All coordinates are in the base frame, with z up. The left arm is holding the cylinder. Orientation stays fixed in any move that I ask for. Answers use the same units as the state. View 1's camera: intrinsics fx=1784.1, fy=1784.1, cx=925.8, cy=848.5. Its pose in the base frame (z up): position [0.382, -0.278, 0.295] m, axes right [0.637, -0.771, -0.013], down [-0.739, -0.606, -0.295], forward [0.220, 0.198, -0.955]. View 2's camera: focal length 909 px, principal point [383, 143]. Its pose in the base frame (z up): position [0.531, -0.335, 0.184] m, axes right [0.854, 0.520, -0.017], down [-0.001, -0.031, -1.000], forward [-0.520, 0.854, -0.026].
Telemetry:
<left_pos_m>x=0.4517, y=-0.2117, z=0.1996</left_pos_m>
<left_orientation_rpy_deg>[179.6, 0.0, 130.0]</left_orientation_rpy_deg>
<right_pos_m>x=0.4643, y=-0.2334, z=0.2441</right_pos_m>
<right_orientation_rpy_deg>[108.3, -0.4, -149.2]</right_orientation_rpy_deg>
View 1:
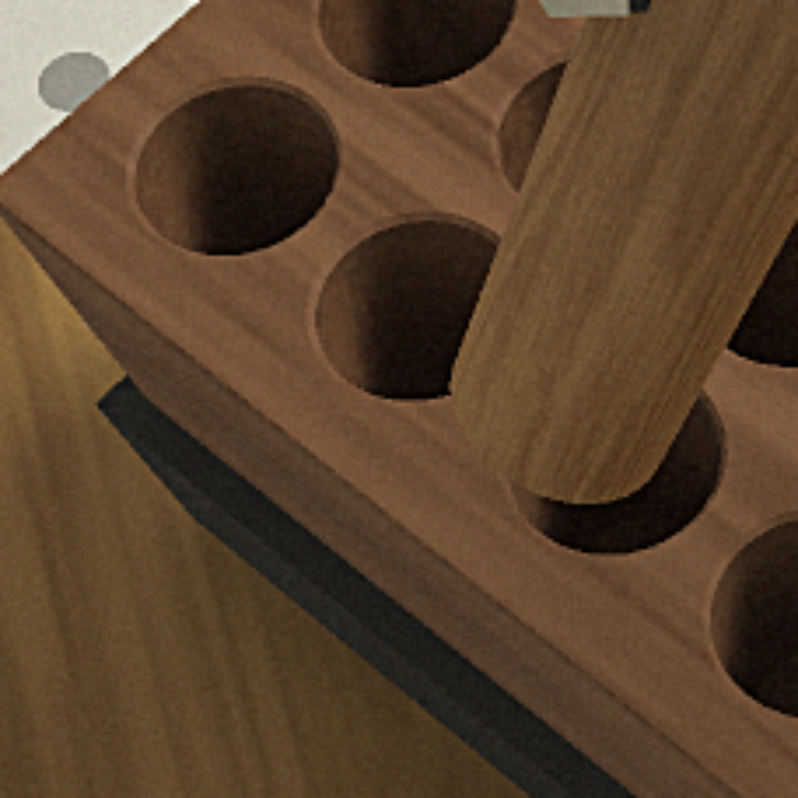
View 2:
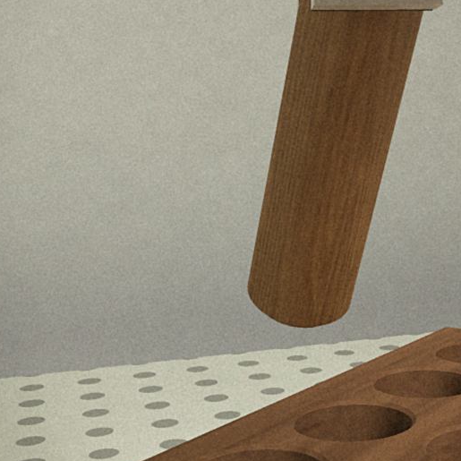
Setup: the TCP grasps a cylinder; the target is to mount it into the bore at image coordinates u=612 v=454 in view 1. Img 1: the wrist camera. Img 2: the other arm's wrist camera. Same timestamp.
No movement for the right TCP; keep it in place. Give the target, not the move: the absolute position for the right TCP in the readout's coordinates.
x=0.4643, y=-0.2334, z=0.2441

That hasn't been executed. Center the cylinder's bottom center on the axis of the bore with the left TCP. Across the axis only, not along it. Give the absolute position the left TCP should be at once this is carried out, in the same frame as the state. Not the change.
x=0.4601, y=-0.2056, z=0.1996

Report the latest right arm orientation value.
[108.3, -0.4, -149.2]
